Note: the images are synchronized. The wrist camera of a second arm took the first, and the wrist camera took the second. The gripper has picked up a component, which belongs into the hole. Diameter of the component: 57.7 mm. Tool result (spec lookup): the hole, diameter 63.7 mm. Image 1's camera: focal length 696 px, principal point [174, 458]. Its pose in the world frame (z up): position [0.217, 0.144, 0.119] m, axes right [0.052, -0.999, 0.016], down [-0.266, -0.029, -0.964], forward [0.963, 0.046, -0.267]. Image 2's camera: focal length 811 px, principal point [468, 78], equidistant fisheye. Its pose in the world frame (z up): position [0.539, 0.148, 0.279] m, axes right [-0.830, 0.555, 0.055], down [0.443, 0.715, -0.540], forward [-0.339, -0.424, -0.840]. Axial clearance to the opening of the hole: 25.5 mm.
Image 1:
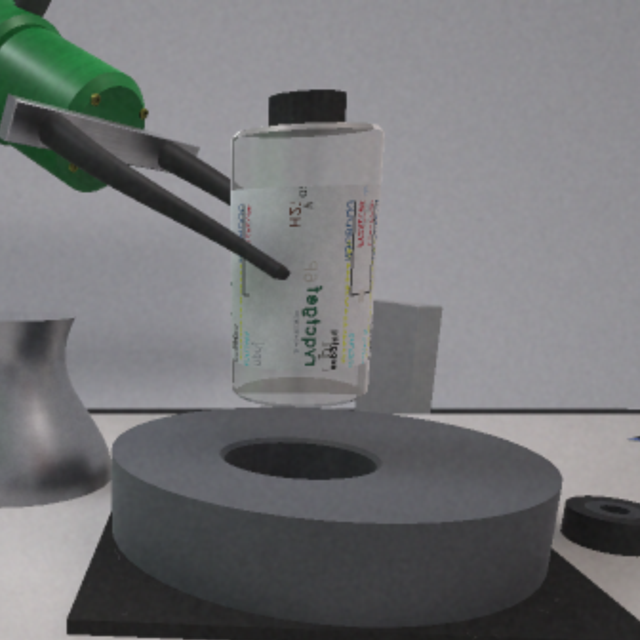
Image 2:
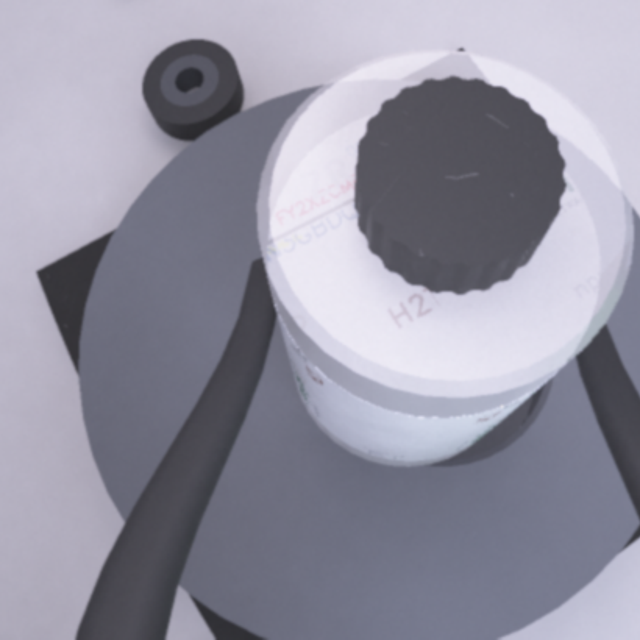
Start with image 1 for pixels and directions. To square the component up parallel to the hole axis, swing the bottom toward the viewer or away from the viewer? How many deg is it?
5 deg toward
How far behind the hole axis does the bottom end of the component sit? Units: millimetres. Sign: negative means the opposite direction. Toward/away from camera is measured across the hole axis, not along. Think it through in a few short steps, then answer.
Image 1: bottom at [298, 391], hole at [299, 456]
Image 2: bottom at [403, 359], hole at [441, 354]
Let g be the gap along the axis, d the offset away from image 1's camera, and s the offset to the right in image 1
s ≈ -2.2 mm
In image 1 it looks 27.9 mm out along the axis: 0.97 g + 0.26 d = 27.9
In image 2 it looks -9.8 mm across the axis (right is positive): -0.85 d - 0.52 s = -9.8
Solving: g = 25.3 mm, d = 12.9 mm
Final answer: 12.9
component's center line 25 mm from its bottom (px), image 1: [300, 333]
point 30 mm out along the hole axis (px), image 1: [304, 385]
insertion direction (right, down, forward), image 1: [-0.02, 0.96, 0.27]
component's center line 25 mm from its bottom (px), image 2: [410, 335]
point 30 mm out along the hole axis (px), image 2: [444, 328]
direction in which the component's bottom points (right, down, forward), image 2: [-0.14, 0.54, 0.83]
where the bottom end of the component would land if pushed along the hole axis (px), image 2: [405, 378]
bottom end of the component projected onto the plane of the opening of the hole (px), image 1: [294, 448]
